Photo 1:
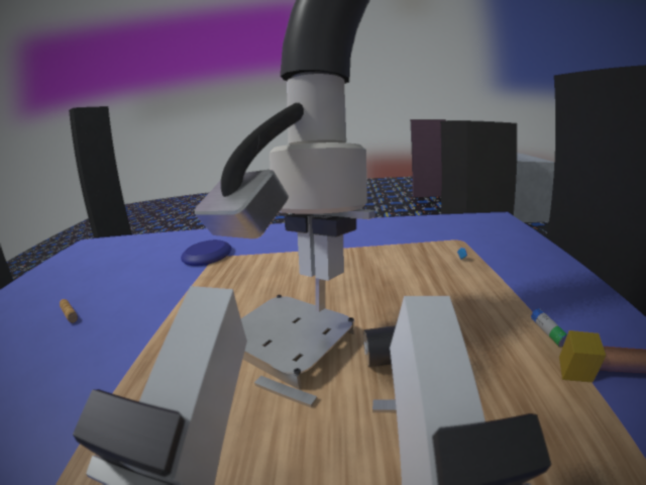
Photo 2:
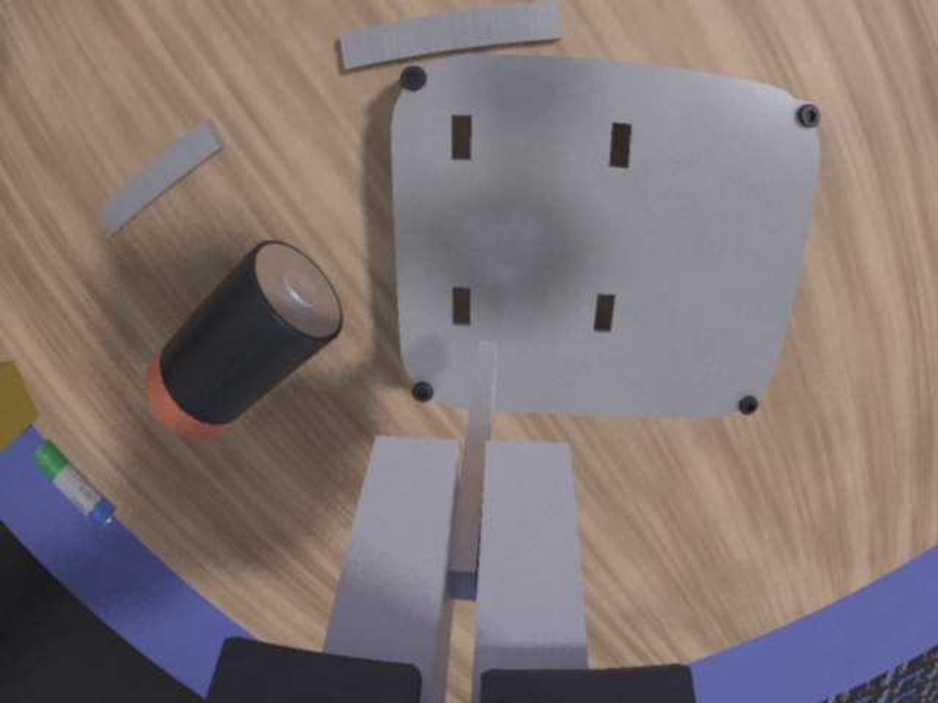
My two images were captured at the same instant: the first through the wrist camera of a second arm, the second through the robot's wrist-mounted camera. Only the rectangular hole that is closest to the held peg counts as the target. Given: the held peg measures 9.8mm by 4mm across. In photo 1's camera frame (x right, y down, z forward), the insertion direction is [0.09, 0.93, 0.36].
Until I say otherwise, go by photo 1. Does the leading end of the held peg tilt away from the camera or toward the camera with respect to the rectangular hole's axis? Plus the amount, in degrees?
Toward, 8°
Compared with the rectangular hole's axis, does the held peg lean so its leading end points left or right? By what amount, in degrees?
Left, 6°
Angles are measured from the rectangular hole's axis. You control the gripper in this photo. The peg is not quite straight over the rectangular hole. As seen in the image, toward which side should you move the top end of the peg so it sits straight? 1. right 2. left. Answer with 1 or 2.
2
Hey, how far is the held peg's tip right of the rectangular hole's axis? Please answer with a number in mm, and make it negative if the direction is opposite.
-3.6
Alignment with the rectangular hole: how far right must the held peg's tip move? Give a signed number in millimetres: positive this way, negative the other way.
+3.6
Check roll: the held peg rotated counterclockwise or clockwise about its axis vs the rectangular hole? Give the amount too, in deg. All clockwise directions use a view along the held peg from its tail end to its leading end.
0°
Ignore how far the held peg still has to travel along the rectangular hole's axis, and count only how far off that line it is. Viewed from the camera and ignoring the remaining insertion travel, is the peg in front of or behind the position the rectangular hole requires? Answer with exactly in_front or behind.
behind
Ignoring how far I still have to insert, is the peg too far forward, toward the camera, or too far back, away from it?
It's too far back.
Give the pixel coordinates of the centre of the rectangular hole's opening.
(326, 331)
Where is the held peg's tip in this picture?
(320, 309)
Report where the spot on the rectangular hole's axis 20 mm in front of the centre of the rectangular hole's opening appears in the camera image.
(324, 313)
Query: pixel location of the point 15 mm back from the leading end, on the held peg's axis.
(320, 294)
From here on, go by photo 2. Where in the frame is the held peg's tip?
(487, 358)
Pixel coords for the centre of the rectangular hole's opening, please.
(461, 306)
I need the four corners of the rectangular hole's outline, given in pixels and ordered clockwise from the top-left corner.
(451, 287), (470, 287), (470, 326), (452, 325)
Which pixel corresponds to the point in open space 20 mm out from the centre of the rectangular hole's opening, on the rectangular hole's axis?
(451, 342)
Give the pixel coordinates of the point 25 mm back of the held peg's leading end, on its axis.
(478, 442)
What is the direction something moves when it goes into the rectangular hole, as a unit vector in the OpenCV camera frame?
[0.08, -0.47, 0.88]
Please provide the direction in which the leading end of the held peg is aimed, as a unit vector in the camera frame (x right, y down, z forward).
[0.08, -0.61, 0.79]
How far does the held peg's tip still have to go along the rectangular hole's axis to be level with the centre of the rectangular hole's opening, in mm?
19.0 mm
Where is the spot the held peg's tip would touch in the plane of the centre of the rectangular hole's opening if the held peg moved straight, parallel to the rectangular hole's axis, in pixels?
(492, 323)
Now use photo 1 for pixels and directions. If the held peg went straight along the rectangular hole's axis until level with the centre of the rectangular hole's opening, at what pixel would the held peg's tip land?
(322, 326)
